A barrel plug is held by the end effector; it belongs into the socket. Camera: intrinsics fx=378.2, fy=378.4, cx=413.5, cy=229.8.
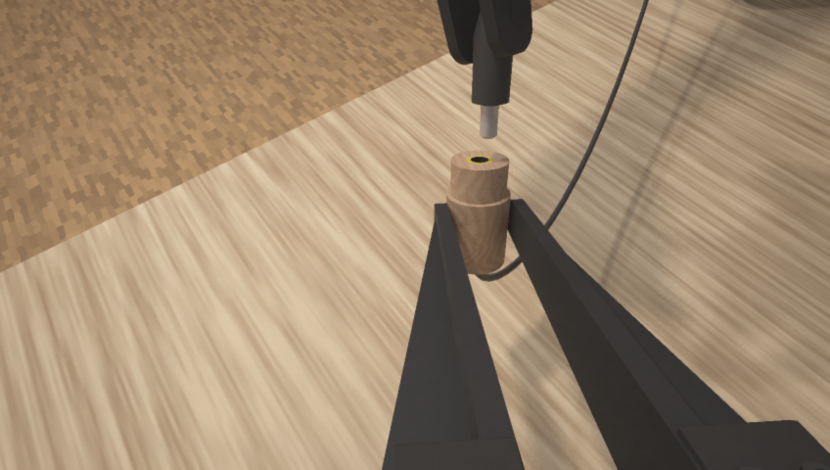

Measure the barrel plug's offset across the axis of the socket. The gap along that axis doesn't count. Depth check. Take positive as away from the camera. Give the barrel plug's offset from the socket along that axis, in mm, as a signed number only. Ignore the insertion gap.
-3.0
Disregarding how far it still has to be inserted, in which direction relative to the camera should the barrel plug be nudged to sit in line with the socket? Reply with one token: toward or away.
away
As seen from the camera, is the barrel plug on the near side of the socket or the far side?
near
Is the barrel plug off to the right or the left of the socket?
It's off to the right.
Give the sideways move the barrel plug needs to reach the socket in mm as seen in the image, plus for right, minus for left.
-2.3 mm
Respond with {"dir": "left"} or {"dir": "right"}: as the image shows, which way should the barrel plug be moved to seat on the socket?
{"dir": "left"}
